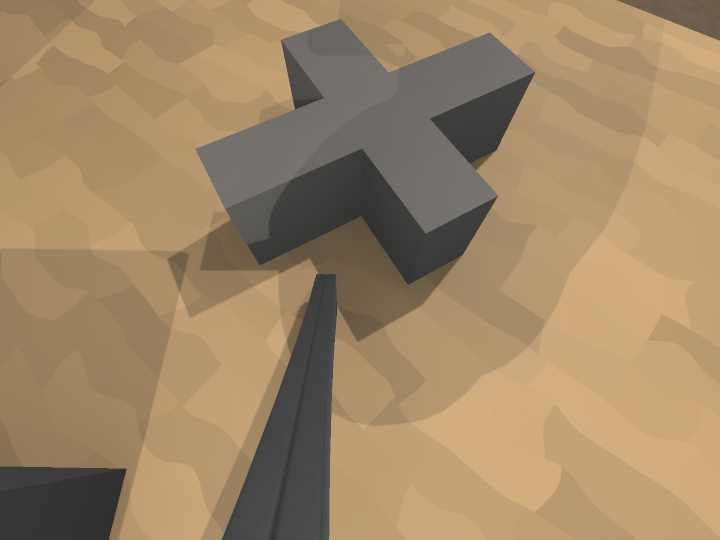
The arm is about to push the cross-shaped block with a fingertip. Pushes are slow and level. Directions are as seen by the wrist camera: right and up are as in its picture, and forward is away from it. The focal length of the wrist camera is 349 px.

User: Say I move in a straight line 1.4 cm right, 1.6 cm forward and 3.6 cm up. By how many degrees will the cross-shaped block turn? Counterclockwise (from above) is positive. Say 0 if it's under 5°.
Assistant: 0
